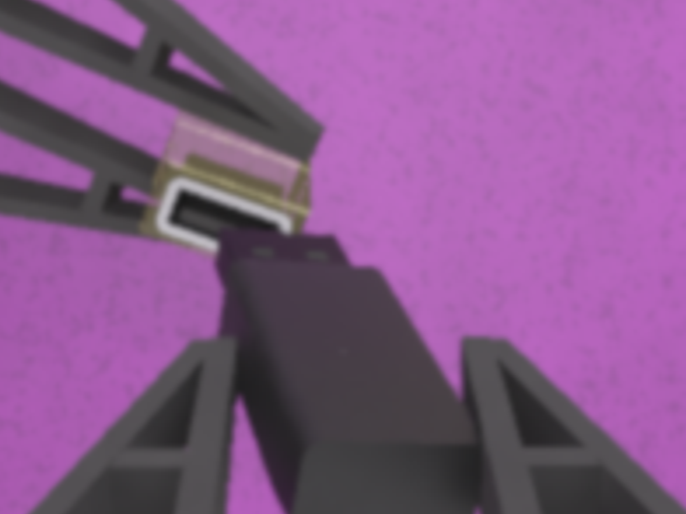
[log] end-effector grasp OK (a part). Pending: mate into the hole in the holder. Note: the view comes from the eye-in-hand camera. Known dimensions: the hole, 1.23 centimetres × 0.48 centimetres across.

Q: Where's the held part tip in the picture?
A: x=275, y=250

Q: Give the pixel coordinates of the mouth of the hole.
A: x=224, y=223

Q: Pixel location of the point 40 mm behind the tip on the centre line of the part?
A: x=378, y=468

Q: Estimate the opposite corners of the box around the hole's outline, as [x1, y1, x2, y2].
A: [164, 185, 283, 260]

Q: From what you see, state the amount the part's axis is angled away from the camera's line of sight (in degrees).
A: 27°

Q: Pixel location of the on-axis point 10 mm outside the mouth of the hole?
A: x=218, y=258

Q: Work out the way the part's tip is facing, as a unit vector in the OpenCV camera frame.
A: [-0.20, -0.39, 0.90]

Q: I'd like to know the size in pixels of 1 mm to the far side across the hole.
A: 8.3

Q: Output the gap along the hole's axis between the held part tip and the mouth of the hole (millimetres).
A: 16.7 mm

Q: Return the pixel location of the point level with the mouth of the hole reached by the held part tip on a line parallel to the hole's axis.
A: x=279, y=192

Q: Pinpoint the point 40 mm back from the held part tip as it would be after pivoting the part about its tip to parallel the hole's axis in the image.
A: x=260, y=456

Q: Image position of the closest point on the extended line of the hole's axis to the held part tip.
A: x=214, y=284

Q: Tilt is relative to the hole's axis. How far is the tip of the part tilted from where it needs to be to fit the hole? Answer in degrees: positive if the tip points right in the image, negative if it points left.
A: -13°

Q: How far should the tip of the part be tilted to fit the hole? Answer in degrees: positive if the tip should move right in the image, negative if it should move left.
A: +13°

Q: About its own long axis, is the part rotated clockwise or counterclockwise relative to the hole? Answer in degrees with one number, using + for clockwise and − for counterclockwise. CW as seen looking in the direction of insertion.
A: -12

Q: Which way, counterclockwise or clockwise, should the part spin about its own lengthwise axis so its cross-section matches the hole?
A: Clockwise

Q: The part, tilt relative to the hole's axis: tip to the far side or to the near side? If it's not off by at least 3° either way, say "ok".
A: ok

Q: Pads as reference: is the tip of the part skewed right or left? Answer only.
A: Left

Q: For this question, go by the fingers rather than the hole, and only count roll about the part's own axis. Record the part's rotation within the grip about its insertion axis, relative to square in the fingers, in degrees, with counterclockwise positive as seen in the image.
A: -10°

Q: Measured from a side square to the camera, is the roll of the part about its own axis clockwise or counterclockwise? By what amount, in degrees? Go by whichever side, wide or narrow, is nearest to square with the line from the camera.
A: Clockwise, 32°

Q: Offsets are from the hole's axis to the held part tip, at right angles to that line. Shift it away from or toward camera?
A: Away

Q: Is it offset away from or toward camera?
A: Toward

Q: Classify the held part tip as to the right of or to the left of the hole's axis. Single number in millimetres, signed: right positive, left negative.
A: 5.6

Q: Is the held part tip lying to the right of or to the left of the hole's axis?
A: Right
